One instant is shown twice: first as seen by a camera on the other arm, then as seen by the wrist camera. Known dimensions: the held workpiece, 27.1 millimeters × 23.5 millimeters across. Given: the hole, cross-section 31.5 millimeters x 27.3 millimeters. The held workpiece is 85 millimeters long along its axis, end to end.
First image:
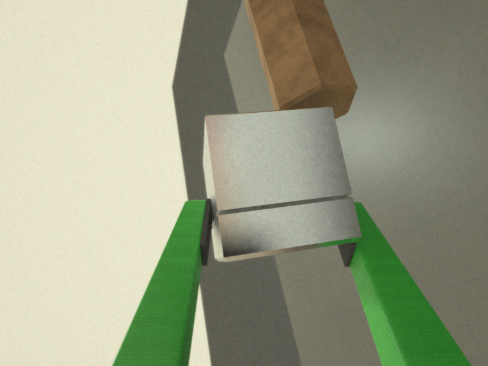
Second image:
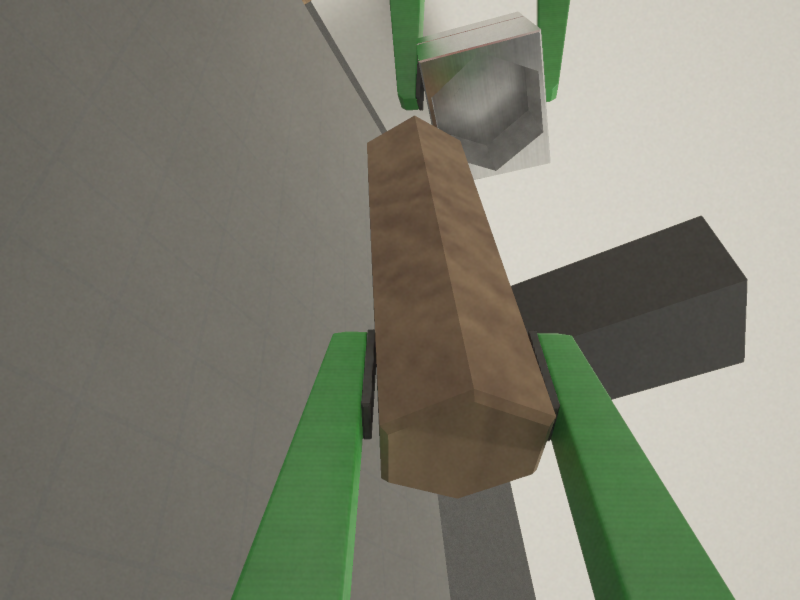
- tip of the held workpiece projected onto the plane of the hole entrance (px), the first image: (322, 137)
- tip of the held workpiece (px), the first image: (317, 112)
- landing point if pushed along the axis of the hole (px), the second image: (412, 152)
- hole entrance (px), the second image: (488, 115)
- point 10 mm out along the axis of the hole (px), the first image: (251, 105)
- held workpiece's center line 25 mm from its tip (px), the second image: (422, 217)
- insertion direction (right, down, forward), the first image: [0.15, 0.97, -0.22]
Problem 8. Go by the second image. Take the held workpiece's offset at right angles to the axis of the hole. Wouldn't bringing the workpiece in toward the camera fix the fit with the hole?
Yes
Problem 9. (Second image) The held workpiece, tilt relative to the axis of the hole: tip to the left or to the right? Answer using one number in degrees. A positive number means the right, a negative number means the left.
-3
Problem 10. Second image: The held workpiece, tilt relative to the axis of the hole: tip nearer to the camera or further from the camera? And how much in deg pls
7° nearer
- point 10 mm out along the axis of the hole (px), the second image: (493, 127)
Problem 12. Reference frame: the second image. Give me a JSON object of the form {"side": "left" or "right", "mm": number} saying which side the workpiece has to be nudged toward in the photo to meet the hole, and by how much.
{"side": "right", "mm": 21.8}
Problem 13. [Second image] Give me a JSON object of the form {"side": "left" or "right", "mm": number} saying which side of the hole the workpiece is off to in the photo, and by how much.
{"side": "left", "mm": 21.8}
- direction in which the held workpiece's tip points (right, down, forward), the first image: [0.21, 0.92, -0.32]
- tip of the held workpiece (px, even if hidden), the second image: (412, 164)
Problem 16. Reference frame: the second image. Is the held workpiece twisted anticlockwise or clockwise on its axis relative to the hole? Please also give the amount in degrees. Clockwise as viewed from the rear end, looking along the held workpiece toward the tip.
14° clockwise
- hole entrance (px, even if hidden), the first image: (257, 138)
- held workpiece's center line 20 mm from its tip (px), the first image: (300, 61)
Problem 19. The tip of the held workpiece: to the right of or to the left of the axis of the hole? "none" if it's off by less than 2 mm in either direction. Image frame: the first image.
right
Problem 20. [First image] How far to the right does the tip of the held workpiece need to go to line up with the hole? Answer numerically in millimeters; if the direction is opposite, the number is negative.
-18.6
